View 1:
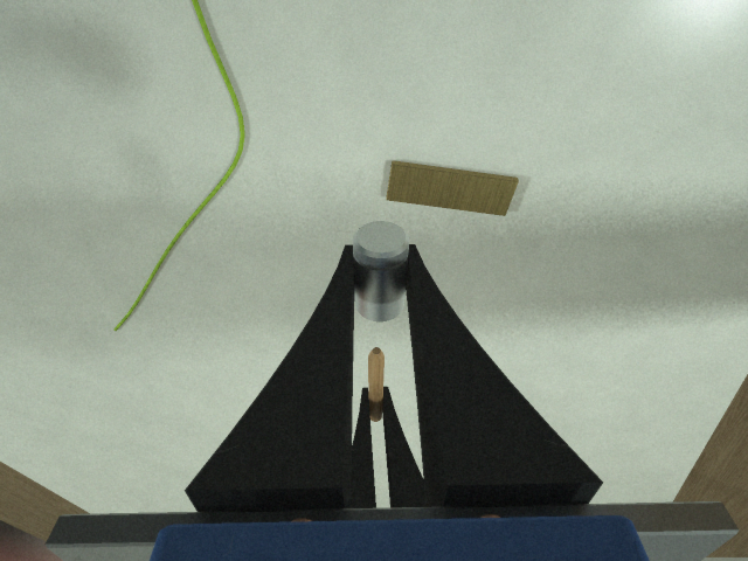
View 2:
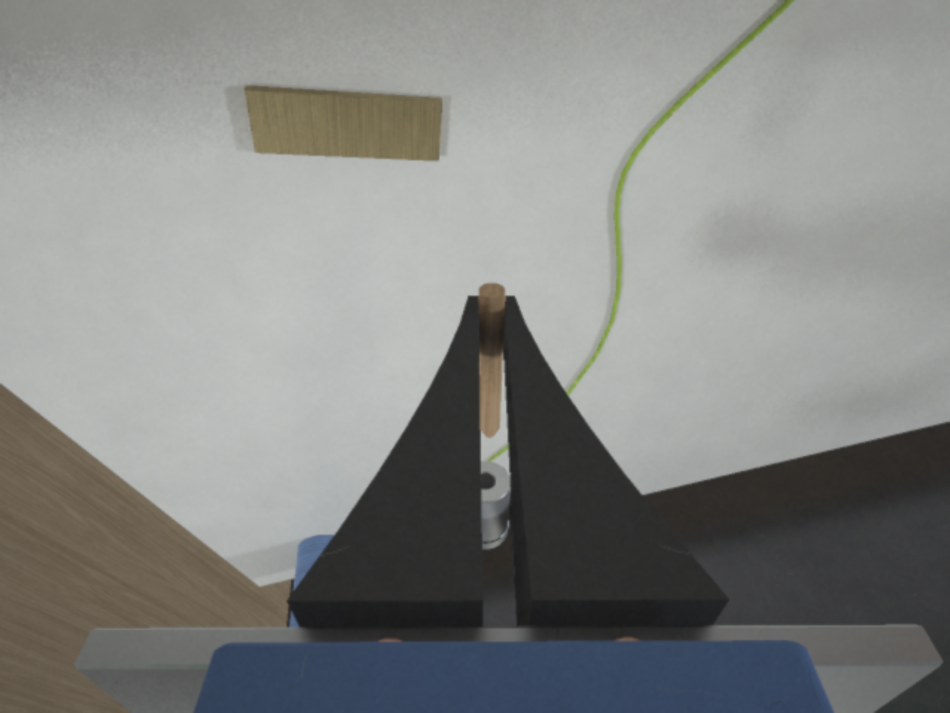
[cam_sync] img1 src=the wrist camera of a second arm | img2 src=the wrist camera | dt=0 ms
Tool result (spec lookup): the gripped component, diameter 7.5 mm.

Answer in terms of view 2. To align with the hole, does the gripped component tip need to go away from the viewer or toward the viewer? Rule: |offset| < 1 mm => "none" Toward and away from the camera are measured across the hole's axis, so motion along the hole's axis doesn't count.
Away

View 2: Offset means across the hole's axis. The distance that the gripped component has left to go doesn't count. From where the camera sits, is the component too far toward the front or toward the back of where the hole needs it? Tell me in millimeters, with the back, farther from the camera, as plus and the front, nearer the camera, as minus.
-1.8 mm

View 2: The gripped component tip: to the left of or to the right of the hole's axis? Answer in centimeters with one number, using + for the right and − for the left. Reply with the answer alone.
0.12

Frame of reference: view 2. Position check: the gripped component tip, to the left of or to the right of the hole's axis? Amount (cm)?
0.12 cm right

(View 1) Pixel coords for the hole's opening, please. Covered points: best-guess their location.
(379, 303)

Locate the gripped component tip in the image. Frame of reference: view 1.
(376, 350)

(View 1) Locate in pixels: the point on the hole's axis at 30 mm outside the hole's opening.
(378, 347)

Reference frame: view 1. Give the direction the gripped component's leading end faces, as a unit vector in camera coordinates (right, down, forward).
[0.00, -0.70, -0.71]

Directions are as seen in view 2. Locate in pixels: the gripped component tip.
(489, 433)

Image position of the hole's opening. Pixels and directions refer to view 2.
(485, 480)

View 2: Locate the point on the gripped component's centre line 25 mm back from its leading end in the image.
(490, 382)

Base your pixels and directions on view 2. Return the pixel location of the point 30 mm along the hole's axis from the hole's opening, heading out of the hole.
(486, 428)

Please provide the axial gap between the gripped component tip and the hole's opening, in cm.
2.96

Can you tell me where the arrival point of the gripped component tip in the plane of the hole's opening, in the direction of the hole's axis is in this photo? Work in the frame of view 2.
(488, 484)

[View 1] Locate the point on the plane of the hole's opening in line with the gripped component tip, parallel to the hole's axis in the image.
(377, 307)
